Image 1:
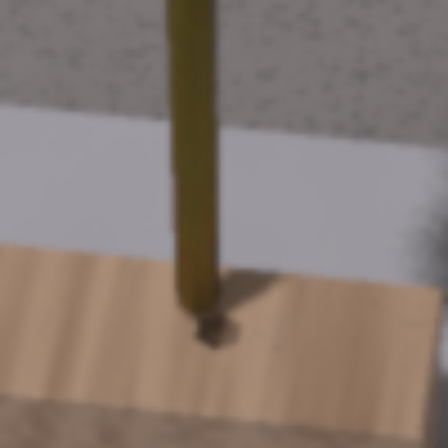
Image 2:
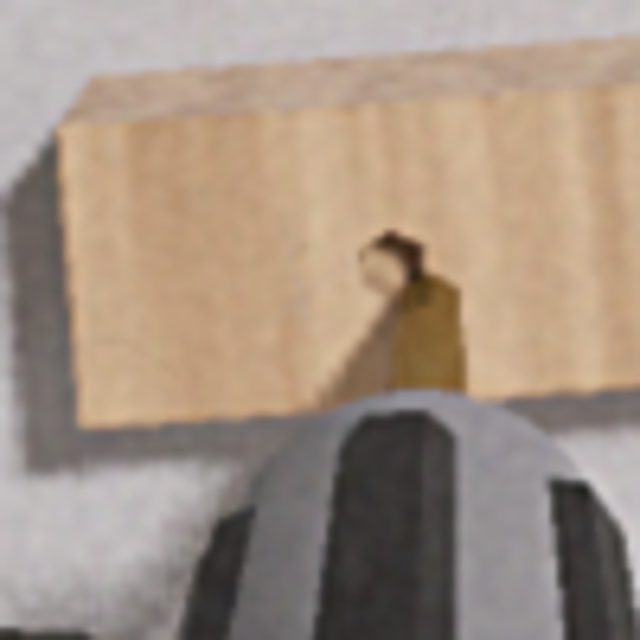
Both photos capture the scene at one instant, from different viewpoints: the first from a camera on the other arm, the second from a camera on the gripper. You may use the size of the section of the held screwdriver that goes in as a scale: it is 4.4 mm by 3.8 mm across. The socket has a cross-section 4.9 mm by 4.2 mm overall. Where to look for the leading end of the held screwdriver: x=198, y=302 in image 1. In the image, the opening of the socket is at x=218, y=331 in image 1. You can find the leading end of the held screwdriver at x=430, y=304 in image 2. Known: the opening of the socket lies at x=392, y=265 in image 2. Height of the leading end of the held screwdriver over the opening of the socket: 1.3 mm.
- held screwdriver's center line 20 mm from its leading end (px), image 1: x=194, y=151
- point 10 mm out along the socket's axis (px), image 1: x=216, y=258
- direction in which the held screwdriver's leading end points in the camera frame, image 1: [-0.03, 0.68, 0.73]
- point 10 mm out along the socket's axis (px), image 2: x=389, y=301
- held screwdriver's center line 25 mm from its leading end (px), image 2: x=426, y=406
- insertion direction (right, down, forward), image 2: [0.00, -0.05, 1.00]
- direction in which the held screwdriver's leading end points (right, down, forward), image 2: [0.00, -0.05, 1.00]
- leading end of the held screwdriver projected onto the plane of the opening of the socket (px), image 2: x=430, y=299
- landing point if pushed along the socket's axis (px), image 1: x=198, y=311

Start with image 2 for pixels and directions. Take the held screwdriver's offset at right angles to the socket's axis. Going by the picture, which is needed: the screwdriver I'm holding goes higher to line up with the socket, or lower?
higher

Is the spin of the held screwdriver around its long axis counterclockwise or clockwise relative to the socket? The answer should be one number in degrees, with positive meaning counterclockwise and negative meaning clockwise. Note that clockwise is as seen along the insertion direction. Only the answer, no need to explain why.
-6.1

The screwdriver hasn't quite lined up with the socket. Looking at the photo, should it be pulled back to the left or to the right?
It should be pulled back to the left.

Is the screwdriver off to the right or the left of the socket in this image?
The right

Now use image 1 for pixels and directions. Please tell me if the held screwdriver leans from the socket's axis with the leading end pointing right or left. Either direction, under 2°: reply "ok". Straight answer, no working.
ok
